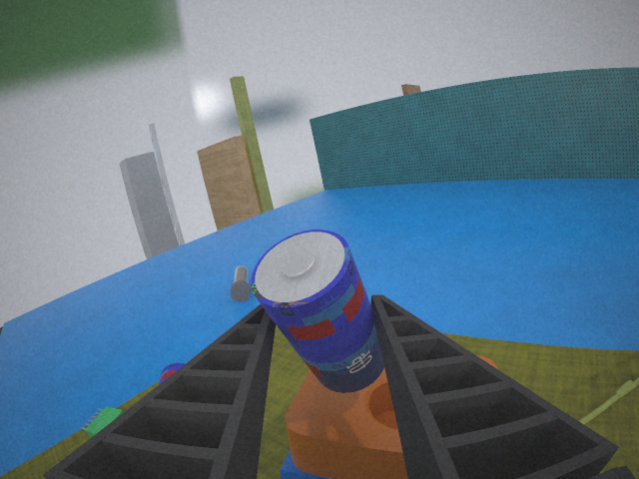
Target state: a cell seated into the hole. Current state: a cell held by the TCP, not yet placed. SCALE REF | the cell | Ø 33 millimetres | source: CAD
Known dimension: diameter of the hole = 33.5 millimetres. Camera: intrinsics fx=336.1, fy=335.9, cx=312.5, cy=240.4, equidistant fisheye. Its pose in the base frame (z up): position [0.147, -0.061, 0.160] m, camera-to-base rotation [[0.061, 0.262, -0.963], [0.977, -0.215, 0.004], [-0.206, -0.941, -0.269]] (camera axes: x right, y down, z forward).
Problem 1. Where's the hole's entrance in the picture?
[404, 400]
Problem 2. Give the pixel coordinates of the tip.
[349, 359]
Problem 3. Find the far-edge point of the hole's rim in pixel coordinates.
[404, 376]
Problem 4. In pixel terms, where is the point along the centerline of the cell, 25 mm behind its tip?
[333, 328]
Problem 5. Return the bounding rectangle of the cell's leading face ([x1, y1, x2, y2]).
[314, 328, 387, 393]
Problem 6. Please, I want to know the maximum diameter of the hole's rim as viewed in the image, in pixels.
71
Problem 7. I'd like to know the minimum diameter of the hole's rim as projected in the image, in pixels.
50
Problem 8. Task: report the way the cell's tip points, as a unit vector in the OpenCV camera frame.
[0.34, 0.73, 0.60]
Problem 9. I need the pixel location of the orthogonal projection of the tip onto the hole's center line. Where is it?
[409, 363]
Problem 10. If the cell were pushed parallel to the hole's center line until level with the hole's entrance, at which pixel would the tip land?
[349, 395]
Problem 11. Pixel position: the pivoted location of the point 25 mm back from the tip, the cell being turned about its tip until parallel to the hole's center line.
[349, 310]
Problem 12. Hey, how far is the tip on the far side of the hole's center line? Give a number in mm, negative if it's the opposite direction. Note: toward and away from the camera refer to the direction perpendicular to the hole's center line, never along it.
2
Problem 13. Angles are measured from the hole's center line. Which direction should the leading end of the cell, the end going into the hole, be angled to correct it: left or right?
left
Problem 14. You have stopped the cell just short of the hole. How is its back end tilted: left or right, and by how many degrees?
Left, 12°
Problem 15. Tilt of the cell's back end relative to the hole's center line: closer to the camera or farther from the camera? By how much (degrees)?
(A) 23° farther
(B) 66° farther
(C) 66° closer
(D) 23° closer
D
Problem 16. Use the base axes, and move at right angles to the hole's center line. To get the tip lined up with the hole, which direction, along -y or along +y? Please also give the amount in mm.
24 mm +y
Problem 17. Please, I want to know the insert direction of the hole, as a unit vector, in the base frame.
[-0.06, -0.15, -0.99]
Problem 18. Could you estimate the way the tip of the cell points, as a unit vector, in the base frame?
[-0.37, 0.18, -0.91]
